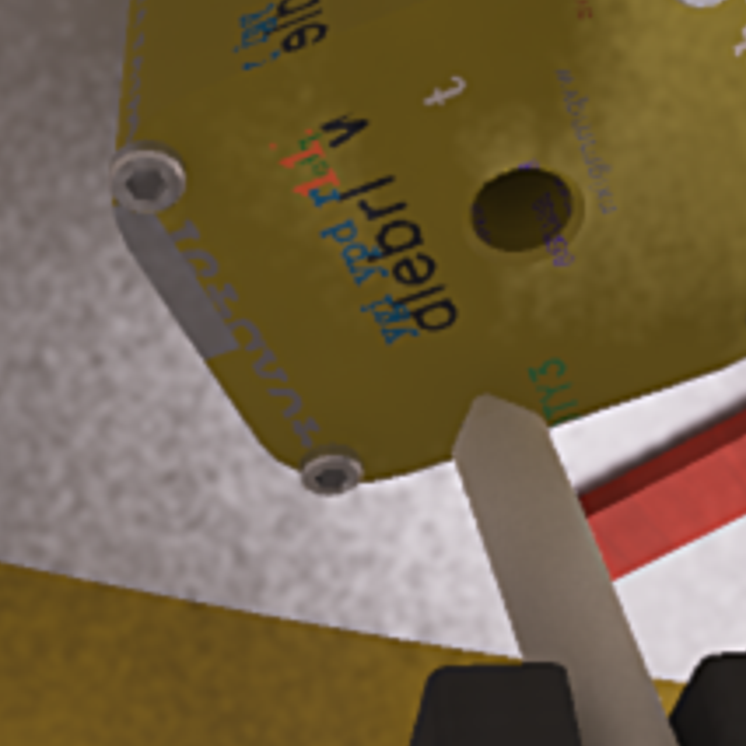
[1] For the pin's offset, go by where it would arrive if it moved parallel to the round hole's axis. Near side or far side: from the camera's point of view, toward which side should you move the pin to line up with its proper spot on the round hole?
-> Near side

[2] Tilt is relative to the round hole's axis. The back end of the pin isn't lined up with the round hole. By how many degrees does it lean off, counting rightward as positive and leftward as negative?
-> +6.7°

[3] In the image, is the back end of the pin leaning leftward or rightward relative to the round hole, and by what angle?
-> Rightward, 6.7°

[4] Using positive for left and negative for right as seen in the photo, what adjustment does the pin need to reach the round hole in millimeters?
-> -8 mm

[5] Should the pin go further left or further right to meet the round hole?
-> right

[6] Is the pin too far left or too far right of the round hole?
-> left
